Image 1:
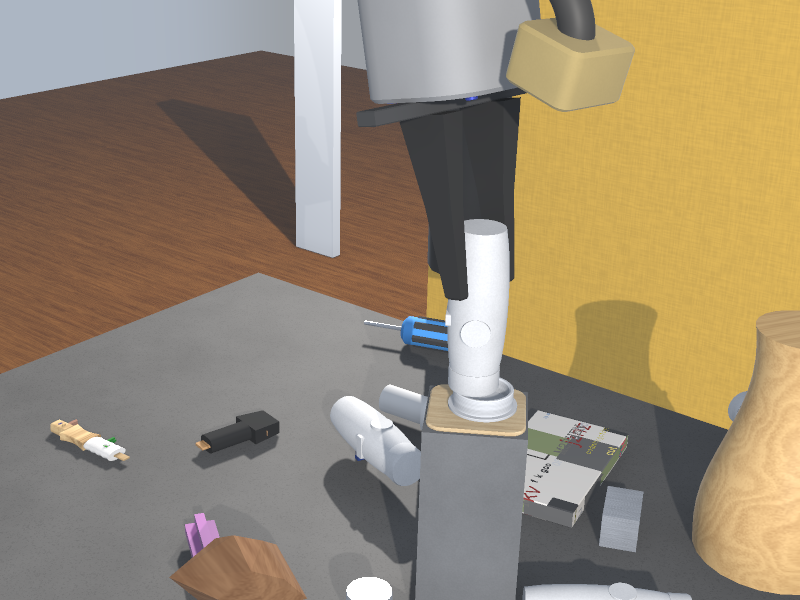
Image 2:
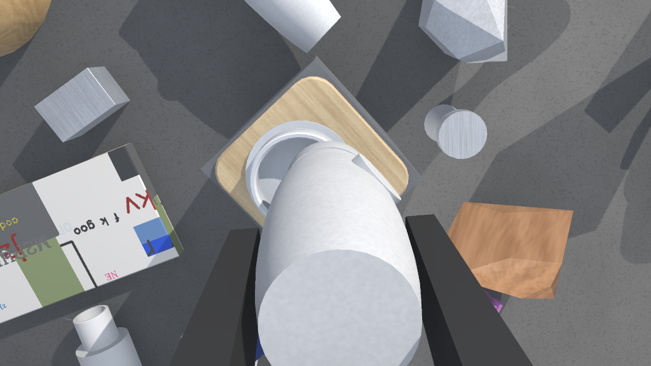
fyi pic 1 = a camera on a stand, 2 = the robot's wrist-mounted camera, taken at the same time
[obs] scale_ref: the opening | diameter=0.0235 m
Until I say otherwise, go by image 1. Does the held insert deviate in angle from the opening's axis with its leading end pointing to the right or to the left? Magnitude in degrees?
0°
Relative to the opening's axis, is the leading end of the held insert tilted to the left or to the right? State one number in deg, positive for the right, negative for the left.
0
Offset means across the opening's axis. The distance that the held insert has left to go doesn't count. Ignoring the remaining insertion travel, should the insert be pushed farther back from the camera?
Yes.
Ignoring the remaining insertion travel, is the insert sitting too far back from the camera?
No.
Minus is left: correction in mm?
4.7 mm
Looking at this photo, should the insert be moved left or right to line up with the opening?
It should be moved right.
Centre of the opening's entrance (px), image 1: (483, 387)
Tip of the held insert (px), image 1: (473, 385)
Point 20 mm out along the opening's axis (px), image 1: (486, 347)
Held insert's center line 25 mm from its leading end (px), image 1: (476, 334)
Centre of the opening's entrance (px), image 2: (299, 182)
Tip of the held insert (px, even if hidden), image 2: (328, 182)
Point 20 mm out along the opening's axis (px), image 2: (296, 203)
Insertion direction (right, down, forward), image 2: [-0.01, -0.24, 0.97]
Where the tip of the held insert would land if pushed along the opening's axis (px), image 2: (328, 179)
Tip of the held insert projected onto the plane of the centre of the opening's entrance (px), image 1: (472, 393)
